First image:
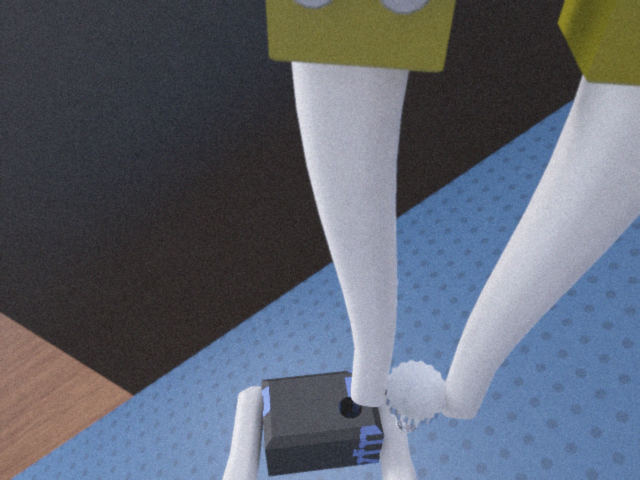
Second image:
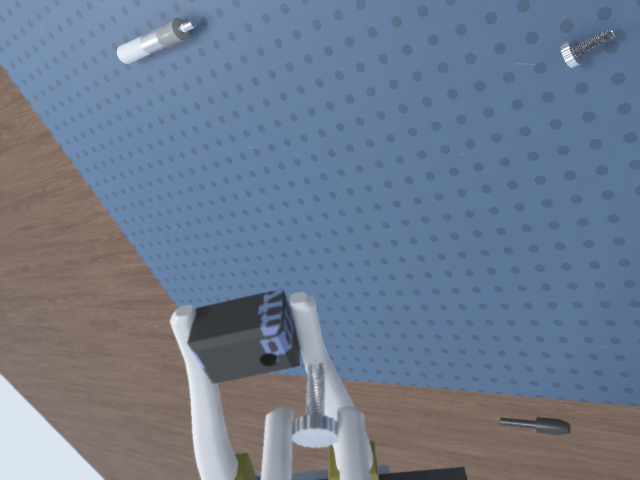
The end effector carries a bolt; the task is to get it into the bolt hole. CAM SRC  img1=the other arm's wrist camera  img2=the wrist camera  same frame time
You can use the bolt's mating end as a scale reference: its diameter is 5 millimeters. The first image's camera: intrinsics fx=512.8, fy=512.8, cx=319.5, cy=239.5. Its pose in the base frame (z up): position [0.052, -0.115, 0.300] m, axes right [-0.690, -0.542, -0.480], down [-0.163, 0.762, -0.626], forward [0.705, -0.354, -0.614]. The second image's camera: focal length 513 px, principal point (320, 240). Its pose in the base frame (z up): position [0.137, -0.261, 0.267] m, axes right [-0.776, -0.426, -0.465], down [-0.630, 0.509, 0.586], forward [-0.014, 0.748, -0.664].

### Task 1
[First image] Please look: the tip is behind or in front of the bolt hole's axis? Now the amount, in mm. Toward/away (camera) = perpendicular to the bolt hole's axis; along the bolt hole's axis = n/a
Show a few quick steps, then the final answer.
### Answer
The first image: tip at (406, 422), bolt hole at (350, 407)
The second image: tip at (316, 365), bolt hole at (269, 359)
Let g be the gap along the axis, d the offset away from the first image's camera, and s the offset to the right in the first image
s ≈ 13.1 mm
In the first image it looks -1.6 mm out along the axis: 0.49 g + 0.87 d - 0.09 s = -1.6
In the second image it looks 0.8 mm out along the axis: 0.75 g - 0.66 d - 0.01 s = 0.8
Solving: g = 0.5 mm, d = -0.8 mm
Final answer: In front, 0.8 mm
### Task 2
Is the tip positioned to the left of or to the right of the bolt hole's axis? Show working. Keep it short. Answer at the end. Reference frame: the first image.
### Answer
Tip at (406, 422), bolt hole at (350, 407)
Gap along the axis ≈ 0.5 mm
Pushed straight in, it lands at (406, 423)
Its miss has a component of 57.9 px to the right
Scale that way ≈ 4.42 px/mm
Offset = 57.9 / 4.42 = 13.1 mm
Final answer: Right
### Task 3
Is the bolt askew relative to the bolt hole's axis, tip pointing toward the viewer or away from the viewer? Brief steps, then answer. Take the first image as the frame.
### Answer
If it were straight, the bolt would be seen about 29° from end-on
It's seen about 18° from end-on
Its rear end leans 29 - 18 = 11° toward the viewer, so its tip points away from the viewer
Final answer: Away
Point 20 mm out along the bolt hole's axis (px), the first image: (355, 357)
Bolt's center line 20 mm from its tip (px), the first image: (415, 390)
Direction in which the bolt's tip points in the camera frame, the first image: [0.05, 0.59, 0.80]
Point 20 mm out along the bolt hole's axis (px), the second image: (264, 422)
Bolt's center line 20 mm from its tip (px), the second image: (315, 436)
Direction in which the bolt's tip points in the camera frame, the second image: [0.01, -0.72, 0.69]
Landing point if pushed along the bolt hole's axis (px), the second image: (316, 364)
